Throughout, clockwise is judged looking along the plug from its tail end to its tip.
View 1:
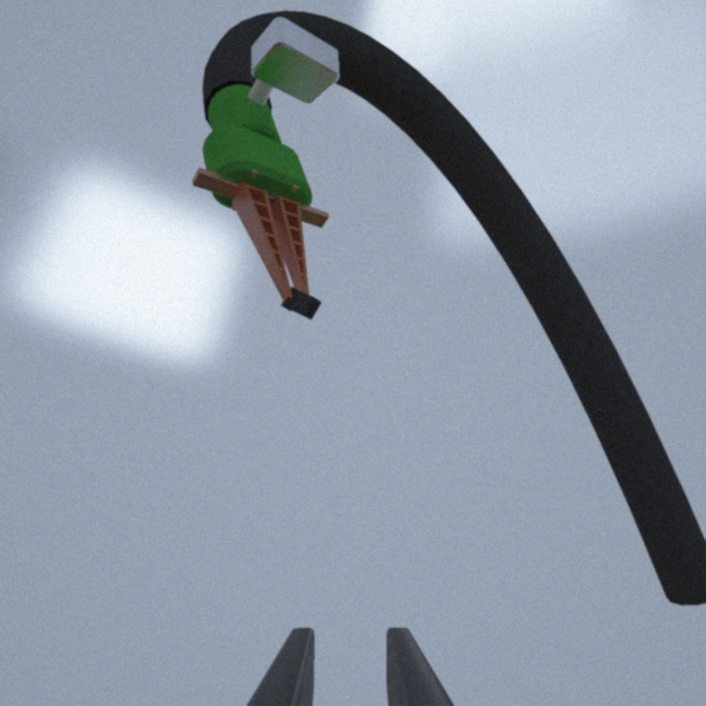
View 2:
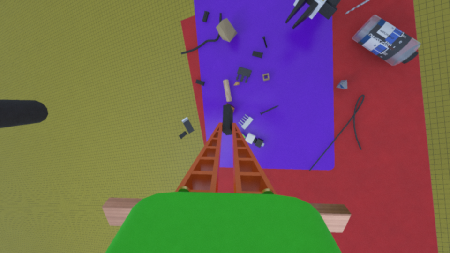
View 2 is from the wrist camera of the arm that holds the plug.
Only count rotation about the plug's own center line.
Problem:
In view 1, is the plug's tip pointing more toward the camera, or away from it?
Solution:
toward
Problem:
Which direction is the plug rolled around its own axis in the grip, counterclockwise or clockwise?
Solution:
counterclockwise
